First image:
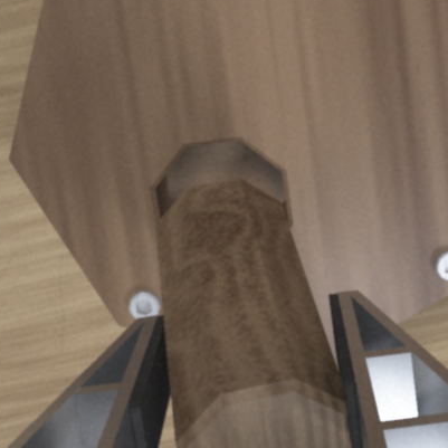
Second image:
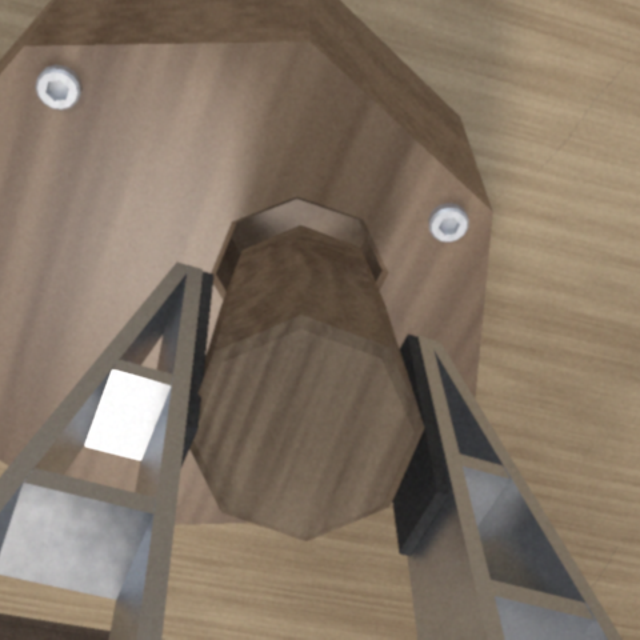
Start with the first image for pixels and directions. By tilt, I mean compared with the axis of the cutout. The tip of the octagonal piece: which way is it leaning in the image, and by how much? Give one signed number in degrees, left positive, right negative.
12°

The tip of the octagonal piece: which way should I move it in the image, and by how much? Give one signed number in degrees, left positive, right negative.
-12°

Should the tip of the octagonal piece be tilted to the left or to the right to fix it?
The tip should be tilted to the right.

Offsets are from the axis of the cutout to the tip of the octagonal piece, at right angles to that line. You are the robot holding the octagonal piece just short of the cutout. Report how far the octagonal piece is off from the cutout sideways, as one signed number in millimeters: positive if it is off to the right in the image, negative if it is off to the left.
+0.6 mm

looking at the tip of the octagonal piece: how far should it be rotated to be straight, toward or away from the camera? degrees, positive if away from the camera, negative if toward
+16°

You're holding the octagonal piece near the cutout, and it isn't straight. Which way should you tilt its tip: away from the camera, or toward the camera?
away

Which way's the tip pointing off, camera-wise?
Toward the camera.

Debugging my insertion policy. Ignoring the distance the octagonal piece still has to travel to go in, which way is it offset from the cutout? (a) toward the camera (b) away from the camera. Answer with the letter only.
b
